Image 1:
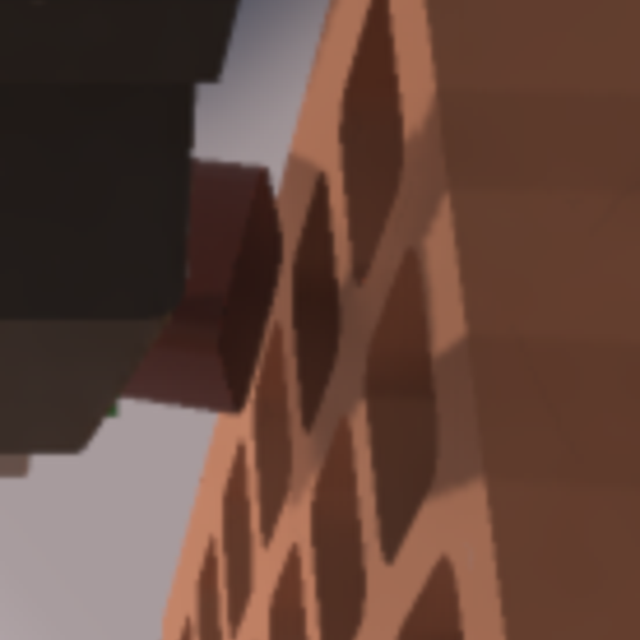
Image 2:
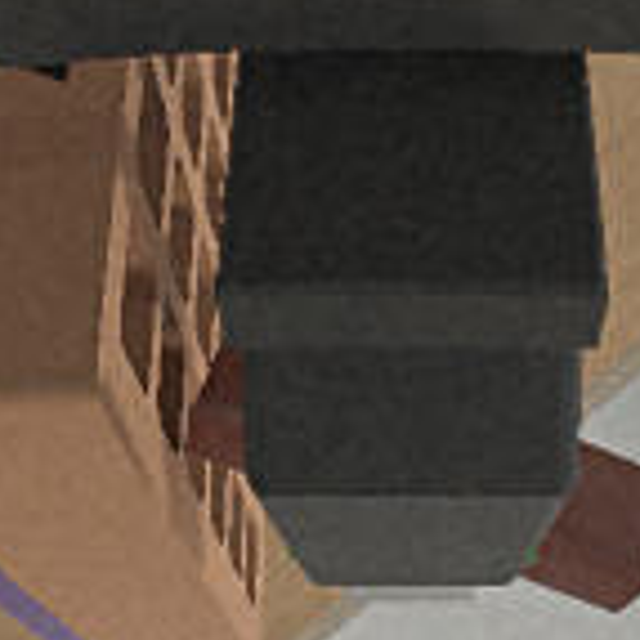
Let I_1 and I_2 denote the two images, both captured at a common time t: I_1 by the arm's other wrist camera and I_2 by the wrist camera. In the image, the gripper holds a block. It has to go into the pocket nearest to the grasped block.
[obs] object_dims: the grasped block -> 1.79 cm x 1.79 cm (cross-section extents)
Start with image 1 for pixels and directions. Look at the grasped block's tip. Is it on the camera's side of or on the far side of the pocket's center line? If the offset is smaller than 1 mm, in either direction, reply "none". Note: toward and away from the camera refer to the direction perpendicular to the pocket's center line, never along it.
none

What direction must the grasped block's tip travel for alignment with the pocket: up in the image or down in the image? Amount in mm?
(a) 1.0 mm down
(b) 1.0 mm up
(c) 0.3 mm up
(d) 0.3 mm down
a

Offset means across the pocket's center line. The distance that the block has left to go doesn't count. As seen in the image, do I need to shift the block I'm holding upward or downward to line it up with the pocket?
downward

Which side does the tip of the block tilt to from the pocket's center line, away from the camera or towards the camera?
towards

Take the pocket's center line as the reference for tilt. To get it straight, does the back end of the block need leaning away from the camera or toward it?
Toward the camera

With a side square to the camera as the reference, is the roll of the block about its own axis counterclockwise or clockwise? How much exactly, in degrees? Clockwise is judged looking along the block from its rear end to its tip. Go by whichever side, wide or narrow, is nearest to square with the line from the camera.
25° counterclockwise

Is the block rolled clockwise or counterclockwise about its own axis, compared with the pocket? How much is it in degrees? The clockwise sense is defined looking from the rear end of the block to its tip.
7° clockwise

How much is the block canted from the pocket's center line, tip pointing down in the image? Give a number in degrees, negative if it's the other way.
8

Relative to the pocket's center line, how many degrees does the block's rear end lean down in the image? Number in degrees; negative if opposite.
-8
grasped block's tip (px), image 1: (253, 294)
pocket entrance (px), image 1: (314, 305)
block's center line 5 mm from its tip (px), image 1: (197, 286)
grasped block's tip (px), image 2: (208, 379)
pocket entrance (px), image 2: (171, 379)
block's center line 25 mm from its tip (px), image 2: (376, 441)
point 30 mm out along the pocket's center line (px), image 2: (385, 375)
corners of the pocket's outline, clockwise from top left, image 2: (164, 290), (186, 345), (179, 463), (155, 416)
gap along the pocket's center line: 5.4 mm
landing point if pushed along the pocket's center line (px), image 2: (170, 380)
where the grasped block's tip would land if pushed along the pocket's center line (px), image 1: (315, 294)

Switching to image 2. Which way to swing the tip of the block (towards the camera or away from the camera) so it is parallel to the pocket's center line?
away

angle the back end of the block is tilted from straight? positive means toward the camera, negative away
-6°
